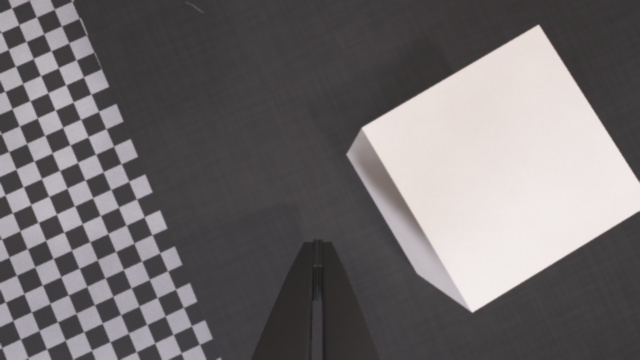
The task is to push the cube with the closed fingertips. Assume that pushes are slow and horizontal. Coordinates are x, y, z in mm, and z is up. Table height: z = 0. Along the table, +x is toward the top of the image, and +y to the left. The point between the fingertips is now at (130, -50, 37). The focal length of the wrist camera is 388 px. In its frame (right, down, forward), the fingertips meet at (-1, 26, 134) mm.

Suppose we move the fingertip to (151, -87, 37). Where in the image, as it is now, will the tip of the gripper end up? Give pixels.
(424, 195)

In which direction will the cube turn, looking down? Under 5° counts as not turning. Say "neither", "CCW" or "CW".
neither
